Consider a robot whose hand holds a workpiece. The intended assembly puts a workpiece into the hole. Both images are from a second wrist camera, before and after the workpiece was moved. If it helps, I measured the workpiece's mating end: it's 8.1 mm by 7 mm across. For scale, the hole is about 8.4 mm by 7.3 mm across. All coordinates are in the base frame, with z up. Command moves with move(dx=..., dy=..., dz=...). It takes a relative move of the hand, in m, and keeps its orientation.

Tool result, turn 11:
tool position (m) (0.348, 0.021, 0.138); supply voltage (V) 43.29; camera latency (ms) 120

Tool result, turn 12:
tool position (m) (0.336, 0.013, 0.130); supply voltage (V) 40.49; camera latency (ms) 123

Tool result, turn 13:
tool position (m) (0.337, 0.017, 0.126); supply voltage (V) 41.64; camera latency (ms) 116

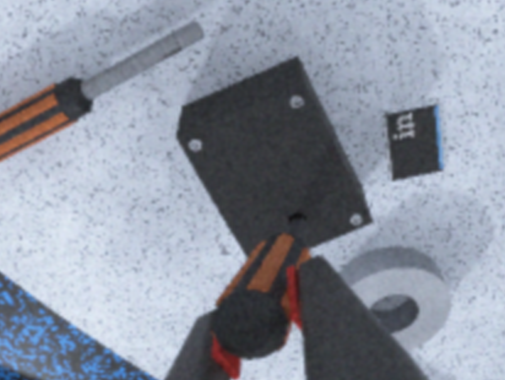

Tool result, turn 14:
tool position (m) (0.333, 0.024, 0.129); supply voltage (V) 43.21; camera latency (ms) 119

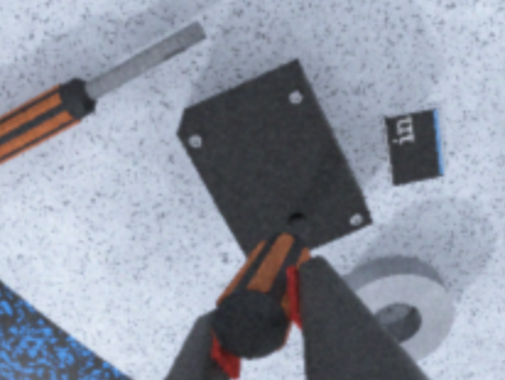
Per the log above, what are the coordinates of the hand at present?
(0.333, 0.024, 0.129)

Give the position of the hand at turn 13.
(0.337, 0.017, 0.126)

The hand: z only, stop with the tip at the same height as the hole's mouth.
move(dx=0.000, dy=0.000, dz=-0.002)

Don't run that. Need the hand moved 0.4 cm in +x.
move(dx=0.004, dy=0.000, dz=0.000)
